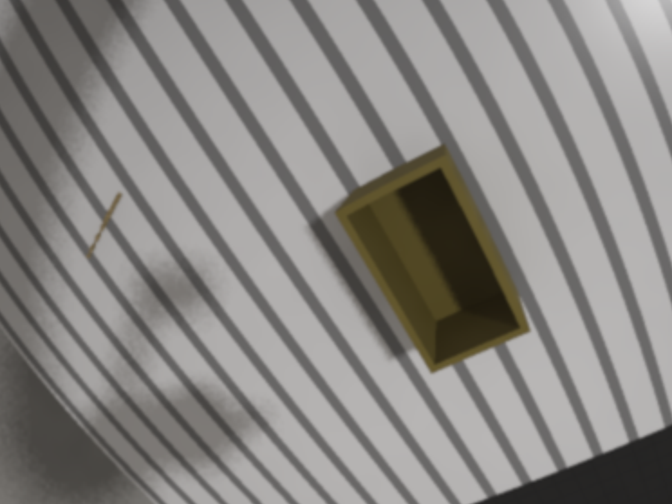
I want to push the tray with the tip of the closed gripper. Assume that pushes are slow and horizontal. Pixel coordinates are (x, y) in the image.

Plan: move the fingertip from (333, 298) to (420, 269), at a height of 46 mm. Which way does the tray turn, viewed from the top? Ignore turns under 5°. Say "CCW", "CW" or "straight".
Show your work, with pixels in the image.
In the image, it goes mostly right.
The center of mass is at (438, 252). Projected to the push's height, it's at (437, 265).
The push's line passes through the center of mass.
Pushing right, through the center of mass, slides it with almost no turn.
Answer: straight
